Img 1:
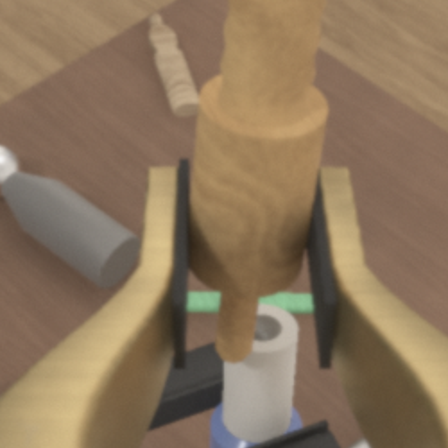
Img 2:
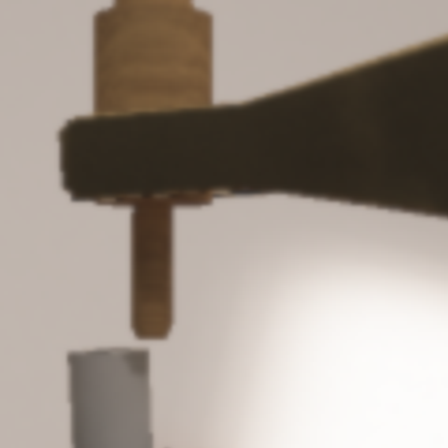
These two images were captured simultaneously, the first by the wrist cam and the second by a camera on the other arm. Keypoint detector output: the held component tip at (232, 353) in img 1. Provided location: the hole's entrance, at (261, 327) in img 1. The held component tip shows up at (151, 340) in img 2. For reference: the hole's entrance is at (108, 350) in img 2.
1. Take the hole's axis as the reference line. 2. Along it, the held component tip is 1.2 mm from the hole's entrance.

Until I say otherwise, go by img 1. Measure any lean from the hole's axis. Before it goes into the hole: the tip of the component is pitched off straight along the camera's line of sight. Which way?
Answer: Away from the lens
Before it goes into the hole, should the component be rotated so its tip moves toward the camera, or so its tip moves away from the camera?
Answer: It should be rotated so its tip moves toward the camera.
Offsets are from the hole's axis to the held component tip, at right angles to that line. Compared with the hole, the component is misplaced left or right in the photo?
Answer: Left
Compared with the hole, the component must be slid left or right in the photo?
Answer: Right
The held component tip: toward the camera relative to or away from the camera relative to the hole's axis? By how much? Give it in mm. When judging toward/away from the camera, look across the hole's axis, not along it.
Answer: toward, 6 mm
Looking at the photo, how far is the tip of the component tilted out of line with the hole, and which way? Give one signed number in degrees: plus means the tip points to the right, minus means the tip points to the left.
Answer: -3°
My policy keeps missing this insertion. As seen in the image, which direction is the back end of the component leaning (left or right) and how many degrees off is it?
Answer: Right, 3 degrees
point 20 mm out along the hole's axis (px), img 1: (270, 183)
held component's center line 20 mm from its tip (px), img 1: (250, 210)
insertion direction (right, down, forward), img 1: [-0.02, 0.81, 0.58]
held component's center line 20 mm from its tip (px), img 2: (152, 140)
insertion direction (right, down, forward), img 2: [0.04, 0.99, 0.13]
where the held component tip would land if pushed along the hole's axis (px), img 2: (152, 351)
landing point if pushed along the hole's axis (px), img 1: (232, 361)
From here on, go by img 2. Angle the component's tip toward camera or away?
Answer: away
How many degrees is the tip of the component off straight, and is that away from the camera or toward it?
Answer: 3°, toward the camera
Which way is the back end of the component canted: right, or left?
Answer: It's canted right.
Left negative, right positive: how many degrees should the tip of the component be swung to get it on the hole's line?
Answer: 3°
